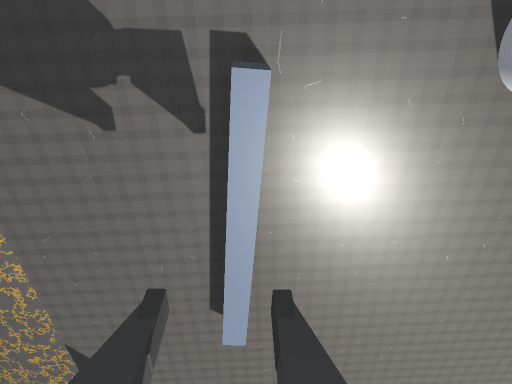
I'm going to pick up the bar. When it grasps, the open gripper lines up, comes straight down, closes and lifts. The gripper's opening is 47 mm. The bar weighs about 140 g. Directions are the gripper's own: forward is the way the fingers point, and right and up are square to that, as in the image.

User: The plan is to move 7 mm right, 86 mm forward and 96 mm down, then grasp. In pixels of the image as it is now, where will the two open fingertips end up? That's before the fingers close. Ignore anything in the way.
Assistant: [212, 297] and [266, 297]

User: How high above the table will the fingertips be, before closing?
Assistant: 20 mm

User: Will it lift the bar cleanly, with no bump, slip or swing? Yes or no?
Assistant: Yes

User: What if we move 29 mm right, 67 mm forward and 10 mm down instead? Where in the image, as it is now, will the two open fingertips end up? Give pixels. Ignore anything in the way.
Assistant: [236, 230] and [306, 231]

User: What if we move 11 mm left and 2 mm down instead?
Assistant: [143, 303] and [247, 303]

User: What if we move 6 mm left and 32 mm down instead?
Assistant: [162, 344] and [255, 344]
